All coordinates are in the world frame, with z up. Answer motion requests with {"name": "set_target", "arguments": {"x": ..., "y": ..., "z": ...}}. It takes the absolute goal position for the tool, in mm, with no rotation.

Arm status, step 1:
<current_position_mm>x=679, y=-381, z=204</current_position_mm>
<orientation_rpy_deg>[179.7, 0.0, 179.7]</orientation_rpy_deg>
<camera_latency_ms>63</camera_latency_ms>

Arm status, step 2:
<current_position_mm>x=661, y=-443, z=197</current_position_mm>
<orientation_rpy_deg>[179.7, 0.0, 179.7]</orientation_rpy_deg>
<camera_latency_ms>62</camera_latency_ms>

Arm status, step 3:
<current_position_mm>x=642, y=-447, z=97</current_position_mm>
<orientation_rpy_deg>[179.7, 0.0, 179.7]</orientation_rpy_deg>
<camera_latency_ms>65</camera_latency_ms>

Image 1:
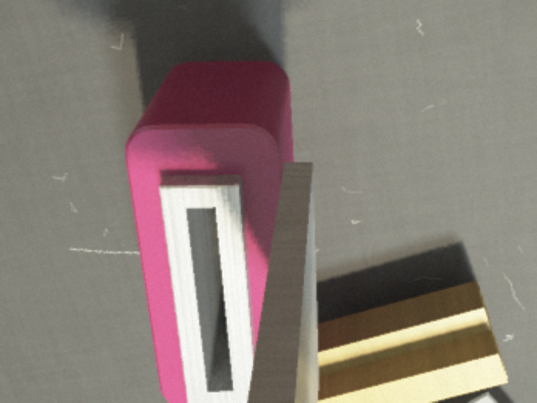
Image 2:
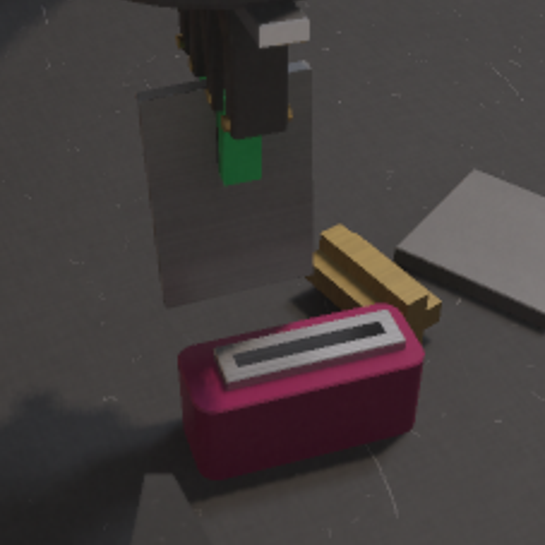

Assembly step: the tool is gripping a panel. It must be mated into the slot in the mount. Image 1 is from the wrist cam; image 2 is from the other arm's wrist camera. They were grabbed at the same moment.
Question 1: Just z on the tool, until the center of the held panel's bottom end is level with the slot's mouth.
{"name": "set_target", "arguments": {"x": 642, "y": -447, "z": 86}}
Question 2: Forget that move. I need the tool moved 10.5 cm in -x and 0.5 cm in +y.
{"name": "set_target", "arguments": {"x": 537, "y": -442, "z": 97}}
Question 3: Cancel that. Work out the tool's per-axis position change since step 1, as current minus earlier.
x=-37, y=-66, z=-107
